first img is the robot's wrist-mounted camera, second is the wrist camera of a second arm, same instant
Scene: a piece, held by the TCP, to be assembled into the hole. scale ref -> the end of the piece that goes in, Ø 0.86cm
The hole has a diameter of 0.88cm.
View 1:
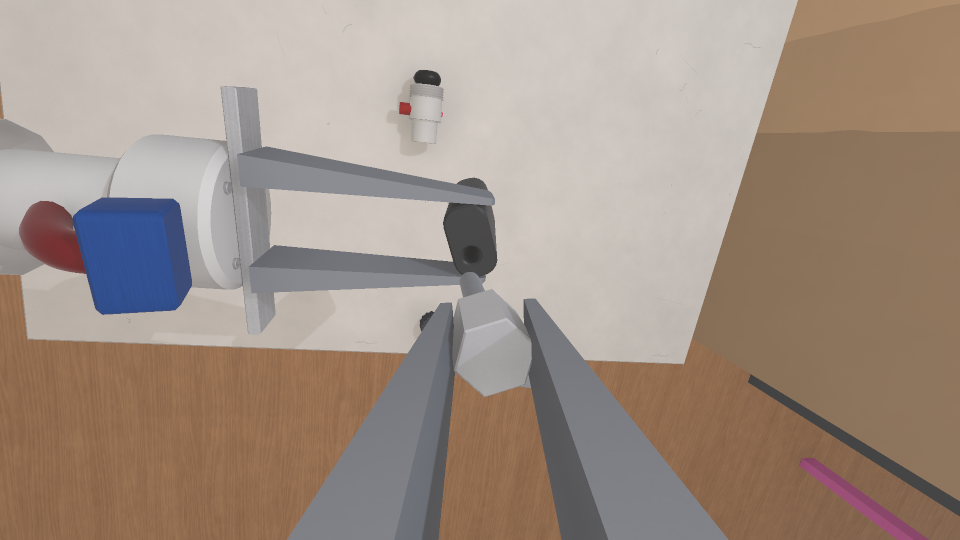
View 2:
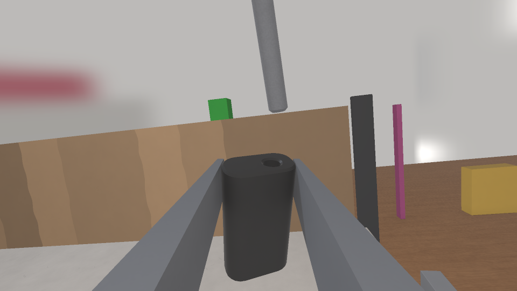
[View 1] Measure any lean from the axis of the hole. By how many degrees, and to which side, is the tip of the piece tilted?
6° to the left

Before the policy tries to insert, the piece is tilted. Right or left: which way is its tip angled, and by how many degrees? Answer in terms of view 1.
Left, 6 degrees
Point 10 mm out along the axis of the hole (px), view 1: [470, 263]

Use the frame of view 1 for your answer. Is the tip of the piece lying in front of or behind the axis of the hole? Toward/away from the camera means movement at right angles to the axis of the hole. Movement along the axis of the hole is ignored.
Behind

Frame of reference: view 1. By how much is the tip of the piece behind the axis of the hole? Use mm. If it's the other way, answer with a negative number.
1.8
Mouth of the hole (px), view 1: [471, 255]

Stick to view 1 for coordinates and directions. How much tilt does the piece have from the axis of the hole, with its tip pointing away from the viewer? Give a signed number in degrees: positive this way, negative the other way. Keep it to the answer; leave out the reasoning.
11

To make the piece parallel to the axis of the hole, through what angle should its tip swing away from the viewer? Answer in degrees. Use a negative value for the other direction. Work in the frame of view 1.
-11
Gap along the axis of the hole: 25.1 mm
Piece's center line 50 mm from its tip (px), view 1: [482, 320]

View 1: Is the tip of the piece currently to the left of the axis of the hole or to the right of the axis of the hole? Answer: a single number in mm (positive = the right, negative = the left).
0.1
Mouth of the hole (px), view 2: [271, 162]
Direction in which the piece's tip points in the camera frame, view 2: [0.17, 0.95, 0.26]
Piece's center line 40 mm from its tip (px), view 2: [264, 13]
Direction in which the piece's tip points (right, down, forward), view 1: [-0.11, -0.22, 0.97]
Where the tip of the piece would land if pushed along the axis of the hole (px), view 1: [471, 258]
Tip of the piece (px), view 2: [278, 111]
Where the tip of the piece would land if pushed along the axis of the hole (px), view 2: [275, 162]
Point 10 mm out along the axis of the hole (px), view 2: [272, 142]
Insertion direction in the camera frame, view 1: [0.01, -0.40, 0.92]
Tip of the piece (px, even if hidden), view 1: [469, 281]

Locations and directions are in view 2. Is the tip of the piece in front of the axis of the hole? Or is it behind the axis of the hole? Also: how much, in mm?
Behind, 0.3 mm
